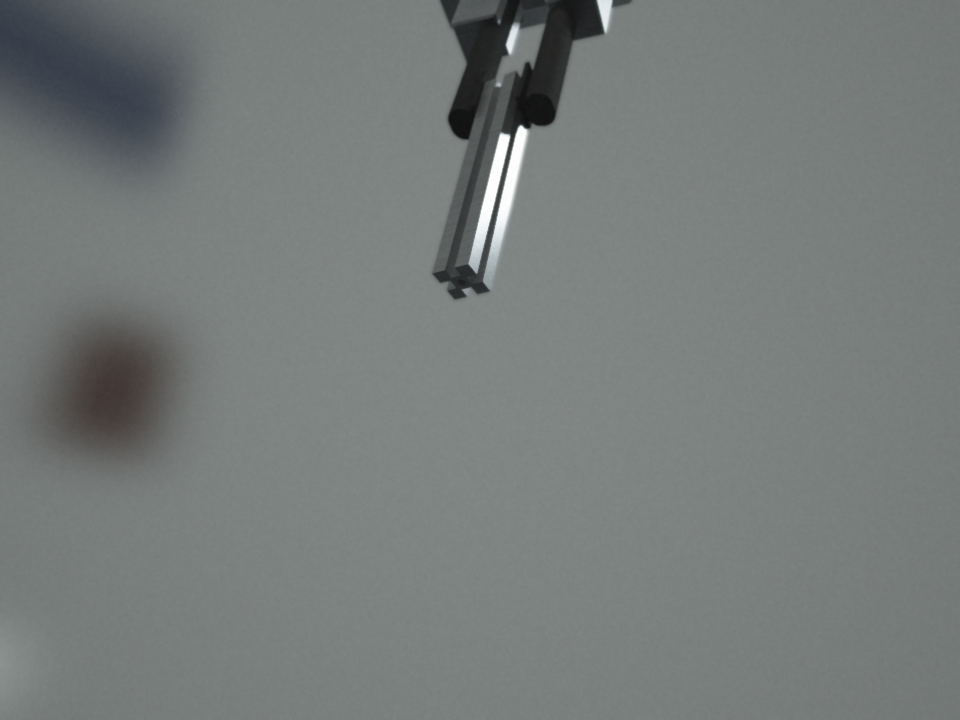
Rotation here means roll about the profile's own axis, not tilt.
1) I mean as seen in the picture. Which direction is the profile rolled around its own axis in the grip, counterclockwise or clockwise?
counterclockwise
